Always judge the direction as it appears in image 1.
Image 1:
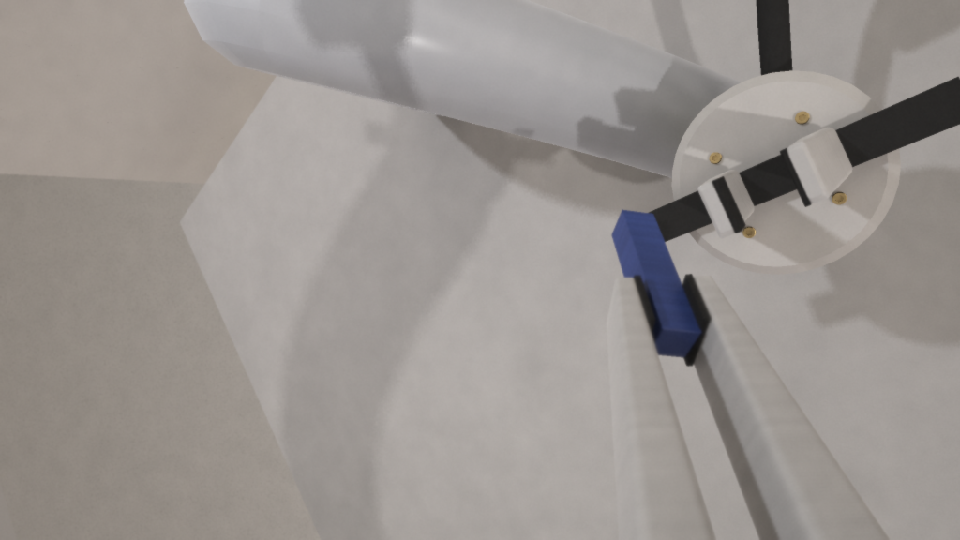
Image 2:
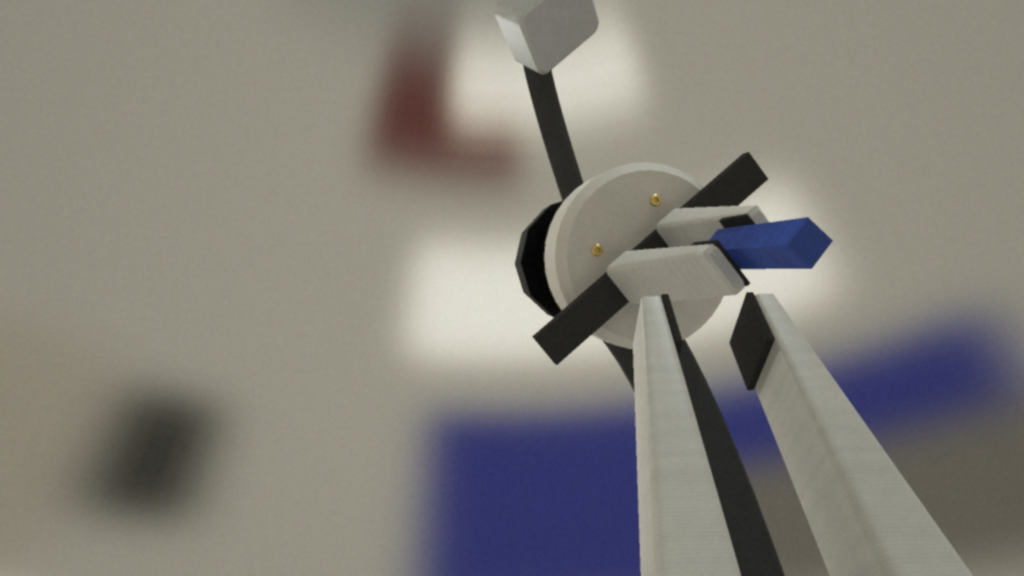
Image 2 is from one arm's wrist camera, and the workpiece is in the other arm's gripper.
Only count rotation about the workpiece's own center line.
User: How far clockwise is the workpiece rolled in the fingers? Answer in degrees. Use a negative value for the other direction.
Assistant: 11
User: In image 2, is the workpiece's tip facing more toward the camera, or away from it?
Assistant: Toward
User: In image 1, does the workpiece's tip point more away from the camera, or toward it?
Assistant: Away
